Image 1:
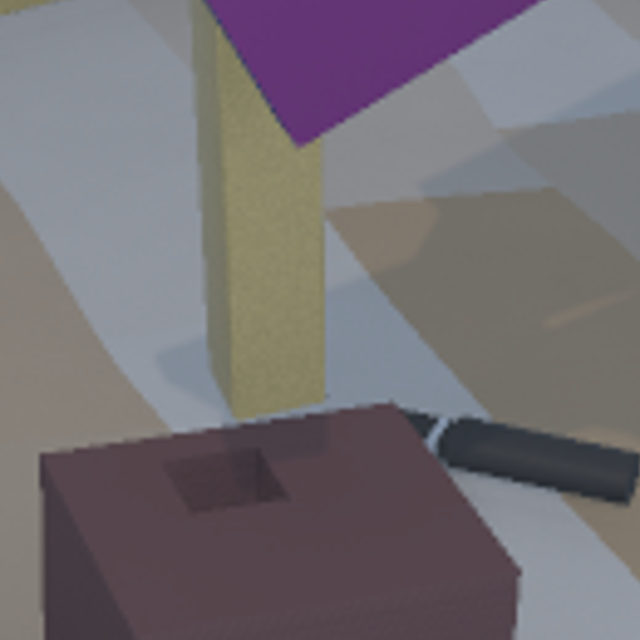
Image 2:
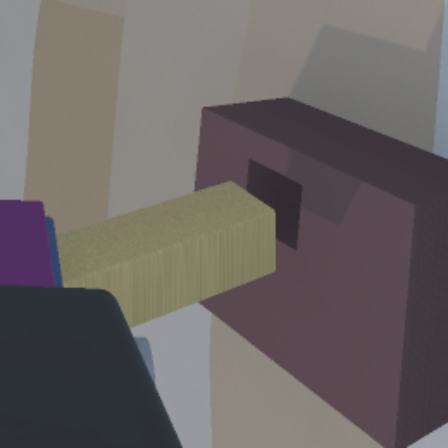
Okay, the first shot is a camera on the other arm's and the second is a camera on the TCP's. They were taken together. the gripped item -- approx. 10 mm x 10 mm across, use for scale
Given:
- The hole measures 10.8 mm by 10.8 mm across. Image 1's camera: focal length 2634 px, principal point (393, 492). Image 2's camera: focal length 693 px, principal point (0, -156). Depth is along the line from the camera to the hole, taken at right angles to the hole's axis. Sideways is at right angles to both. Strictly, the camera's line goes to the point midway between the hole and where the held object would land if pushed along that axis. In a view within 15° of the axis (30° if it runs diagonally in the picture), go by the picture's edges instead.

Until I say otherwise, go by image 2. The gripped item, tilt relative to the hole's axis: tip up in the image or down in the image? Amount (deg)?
3° up

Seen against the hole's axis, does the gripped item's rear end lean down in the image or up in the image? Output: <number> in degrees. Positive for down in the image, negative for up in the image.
+3

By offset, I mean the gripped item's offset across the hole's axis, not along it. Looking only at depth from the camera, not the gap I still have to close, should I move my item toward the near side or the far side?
Toward the far side.

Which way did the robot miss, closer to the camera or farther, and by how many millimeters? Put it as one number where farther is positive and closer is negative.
-4 mm

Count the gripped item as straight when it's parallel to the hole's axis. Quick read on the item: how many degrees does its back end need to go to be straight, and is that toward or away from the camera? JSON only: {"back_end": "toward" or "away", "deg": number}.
{"back_end": "toward", "deg": 10}

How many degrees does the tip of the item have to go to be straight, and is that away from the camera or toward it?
10°, away from the camera

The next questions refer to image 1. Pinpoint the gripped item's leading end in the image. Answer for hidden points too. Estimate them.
(267, 382)

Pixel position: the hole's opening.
(224, 479)

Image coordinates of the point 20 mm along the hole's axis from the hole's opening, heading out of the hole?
(228, 311)

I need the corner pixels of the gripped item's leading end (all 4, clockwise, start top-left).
(206, 363), (297, 343), (328, 401), (235, 421)

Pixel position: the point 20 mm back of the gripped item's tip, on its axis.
(261, 225)

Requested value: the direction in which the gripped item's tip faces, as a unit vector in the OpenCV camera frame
[-0.01, 0.74, 0.67]

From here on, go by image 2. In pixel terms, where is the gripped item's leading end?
(251, 224)

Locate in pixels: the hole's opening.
(271, 202)

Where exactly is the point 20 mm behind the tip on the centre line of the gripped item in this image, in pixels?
(148, 260)

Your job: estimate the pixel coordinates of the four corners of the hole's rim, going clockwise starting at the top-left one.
(249, 158), (302, 185), (296, 251), (243, 219)

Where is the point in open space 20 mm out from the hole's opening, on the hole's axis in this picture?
(189, 222)

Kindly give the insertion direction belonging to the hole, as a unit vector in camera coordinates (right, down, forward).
[0.85, 0.11, 0.51]

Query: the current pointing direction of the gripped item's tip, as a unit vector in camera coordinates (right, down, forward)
[0.91, -0.04, 0.42]

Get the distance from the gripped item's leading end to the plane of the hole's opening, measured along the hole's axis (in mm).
11

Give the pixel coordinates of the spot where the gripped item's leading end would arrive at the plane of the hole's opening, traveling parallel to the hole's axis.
(294, 213)

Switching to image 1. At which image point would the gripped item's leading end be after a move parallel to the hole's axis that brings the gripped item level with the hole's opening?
(264, 472)
